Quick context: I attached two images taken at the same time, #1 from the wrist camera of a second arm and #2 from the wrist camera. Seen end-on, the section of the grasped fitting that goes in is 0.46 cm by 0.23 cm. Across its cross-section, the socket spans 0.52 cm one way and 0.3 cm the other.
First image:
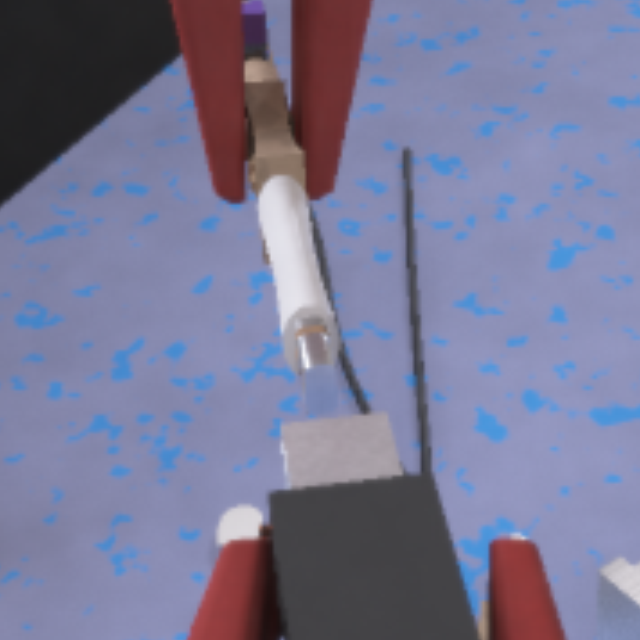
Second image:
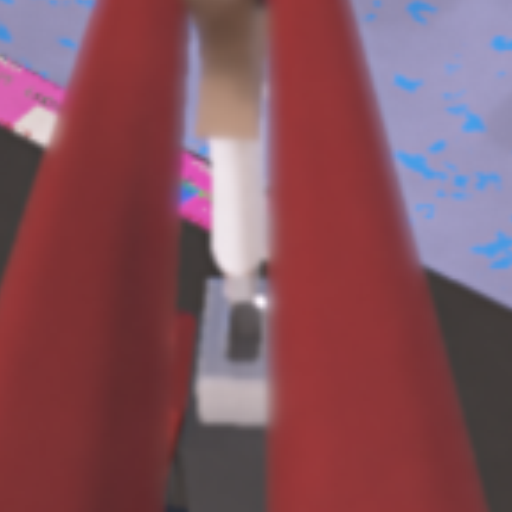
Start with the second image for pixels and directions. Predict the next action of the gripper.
It's lined up and straight, so push it straight in.

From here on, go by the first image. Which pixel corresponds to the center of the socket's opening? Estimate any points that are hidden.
(336, 467)

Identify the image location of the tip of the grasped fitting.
(321, 389)

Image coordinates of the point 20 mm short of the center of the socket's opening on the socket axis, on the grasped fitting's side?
(300, 299)

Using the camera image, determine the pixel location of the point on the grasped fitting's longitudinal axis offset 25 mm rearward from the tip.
(283, 209)

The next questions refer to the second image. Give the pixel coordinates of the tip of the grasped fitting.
(243, 274)

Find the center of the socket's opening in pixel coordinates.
(244, 329)

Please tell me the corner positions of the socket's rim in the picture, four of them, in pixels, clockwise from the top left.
(229, 298), (265, 300), (260, 361), (223, 359)

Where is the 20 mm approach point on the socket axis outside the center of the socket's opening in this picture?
(238, 188)

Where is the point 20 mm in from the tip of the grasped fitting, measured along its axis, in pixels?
(235, 117)

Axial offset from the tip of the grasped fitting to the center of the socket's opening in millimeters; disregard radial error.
8.4 mm

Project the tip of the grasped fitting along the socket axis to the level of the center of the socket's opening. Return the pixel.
(245, 330)

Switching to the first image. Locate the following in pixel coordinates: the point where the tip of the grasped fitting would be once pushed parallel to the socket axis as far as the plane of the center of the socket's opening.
(337, 466)
